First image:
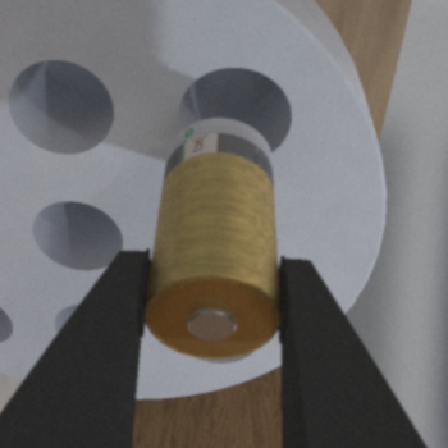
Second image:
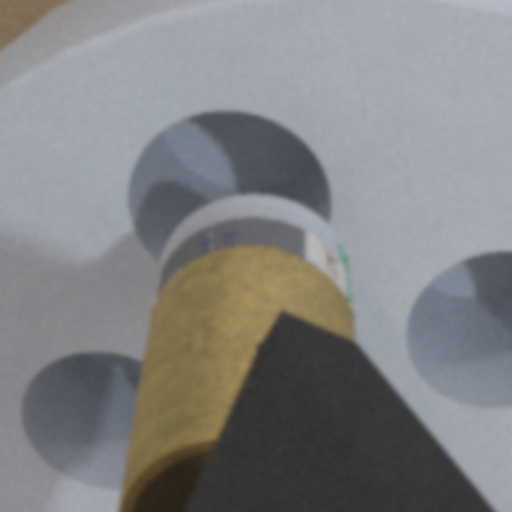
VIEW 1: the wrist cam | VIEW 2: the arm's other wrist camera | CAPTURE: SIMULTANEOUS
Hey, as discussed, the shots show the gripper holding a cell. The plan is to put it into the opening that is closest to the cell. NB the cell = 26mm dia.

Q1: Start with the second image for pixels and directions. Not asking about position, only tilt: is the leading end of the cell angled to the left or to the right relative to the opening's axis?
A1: Left

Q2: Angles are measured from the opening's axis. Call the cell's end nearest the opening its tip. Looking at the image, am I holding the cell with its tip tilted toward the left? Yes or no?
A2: Yes

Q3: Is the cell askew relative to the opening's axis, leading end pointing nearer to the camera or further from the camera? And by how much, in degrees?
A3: Further, 1°

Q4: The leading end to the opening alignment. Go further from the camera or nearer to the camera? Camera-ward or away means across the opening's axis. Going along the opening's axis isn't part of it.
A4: Nearer

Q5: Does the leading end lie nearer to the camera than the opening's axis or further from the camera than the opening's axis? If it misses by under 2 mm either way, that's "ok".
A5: Further
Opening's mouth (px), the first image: x=235, y=117
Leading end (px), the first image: x=219, y=160
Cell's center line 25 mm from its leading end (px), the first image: x=216, y=230
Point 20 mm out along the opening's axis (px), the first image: x=232, y=163
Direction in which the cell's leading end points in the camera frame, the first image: [-0.01, -0.74, 0.68]
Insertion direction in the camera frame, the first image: [0.02, -0.71, 0.70]
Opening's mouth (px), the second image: x=229, y=204
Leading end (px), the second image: x=254, y=277
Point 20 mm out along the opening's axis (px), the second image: x=216, y=278
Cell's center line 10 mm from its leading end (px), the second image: x=253, y=318
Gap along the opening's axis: 10.6 mm
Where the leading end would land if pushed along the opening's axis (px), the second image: x=259, y=238
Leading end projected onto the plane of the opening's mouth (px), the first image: x=221, y=137
